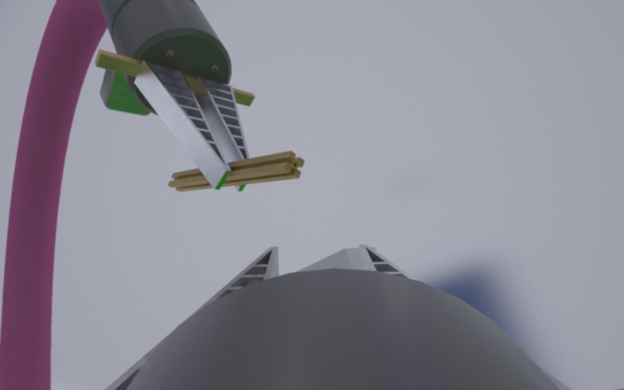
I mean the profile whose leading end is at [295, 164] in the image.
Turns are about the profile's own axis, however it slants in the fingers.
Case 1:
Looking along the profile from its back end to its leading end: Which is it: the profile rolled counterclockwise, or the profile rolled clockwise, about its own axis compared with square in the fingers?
Counterclockwise
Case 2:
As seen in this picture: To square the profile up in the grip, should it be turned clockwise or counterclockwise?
Counterclockwise
